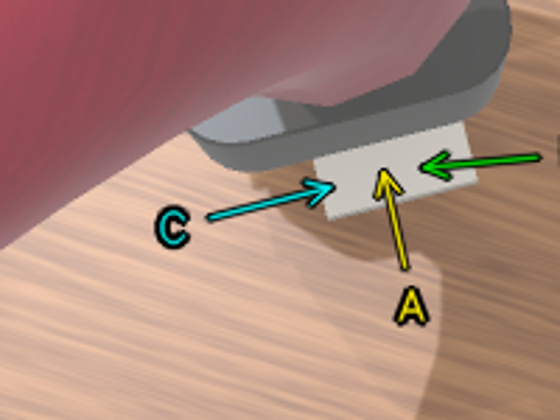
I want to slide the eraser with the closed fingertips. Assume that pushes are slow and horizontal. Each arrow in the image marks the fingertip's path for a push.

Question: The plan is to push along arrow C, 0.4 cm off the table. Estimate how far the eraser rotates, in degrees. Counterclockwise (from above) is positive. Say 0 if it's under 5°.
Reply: 0

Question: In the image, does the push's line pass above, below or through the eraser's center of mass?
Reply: Through it

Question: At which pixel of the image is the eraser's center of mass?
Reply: [395, 170]

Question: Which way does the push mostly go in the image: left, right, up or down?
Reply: right

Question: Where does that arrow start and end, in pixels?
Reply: From [209, 217] to [329, 187]
